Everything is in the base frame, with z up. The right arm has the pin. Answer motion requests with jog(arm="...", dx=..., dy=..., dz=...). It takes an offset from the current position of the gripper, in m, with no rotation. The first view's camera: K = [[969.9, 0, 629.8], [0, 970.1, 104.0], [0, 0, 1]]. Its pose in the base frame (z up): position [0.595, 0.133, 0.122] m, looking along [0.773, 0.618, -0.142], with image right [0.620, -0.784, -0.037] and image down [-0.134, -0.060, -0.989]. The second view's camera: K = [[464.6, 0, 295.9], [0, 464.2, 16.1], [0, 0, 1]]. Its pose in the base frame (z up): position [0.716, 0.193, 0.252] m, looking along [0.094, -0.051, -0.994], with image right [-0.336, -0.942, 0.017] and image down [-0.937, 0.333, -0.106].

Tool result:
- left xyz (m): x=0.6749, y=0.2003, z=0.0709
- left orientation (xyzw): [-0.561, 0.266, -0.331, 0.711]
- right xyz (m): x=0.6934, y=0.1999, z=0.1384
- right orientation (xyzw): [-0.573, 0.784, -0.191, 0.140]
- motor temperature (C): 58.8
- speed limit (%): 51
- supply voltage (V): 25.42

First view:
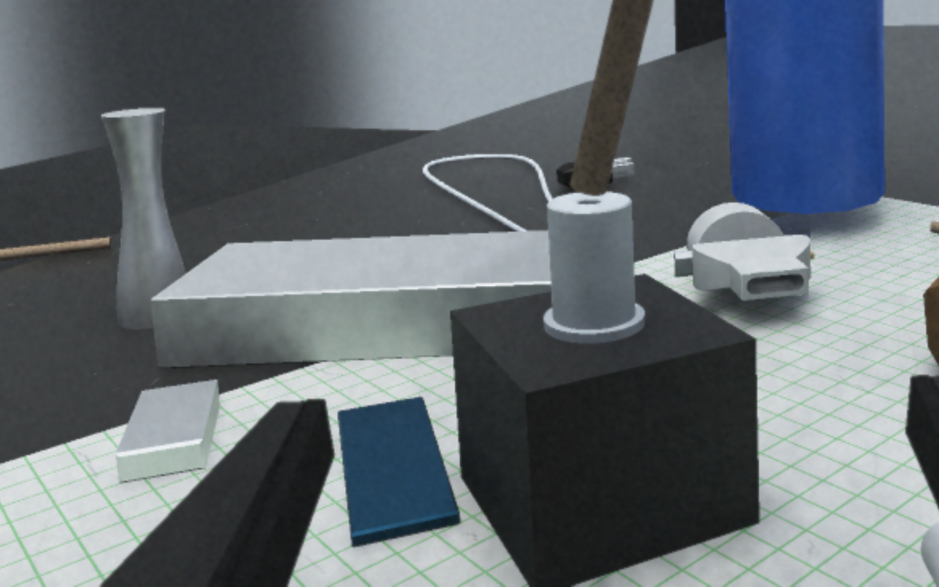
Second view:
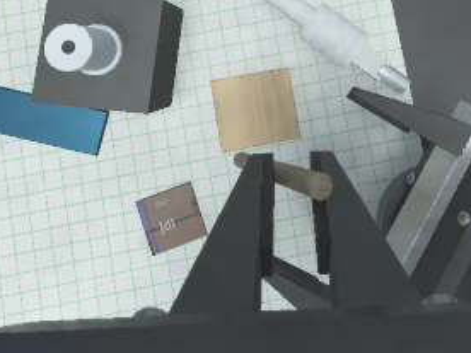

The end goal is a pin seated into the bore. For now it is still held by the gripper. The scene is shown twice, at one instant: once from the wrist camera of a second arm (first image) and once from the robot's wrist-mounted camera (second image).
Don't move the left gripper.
jog(arm="left", dx=0.0000, dy=0.0000, dz=0.0000)
